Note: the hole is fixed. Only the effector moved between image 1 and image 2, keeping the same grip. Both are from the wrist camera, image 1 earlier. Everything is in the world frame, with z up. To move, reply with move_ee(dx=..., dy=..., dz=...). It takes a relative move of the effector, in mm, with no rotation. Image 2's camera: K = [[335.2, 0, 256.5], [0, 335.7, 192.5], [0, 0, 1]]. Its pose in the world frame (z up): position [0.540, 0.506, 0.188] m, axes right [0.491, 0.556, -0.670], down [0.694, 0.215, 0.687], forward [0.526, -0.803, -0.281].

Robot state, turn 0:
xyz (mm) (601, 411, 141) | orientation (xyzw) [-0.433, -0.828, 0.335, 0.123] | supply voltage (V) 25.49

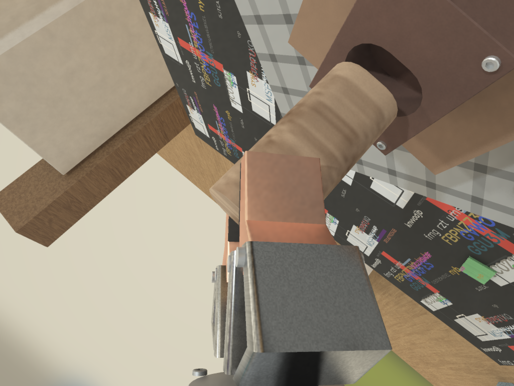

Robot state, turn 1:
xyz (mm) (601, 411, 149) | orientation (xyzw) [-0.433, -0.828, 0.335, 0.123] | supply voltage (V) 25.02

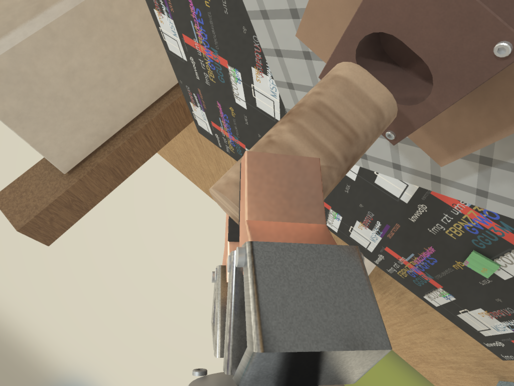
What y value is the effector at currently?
411
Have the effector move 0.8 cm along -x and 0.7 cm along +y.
move_ee(dx=-8, dy=7, dz=0)
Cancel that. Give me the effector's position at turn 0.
(601, 411, 141)
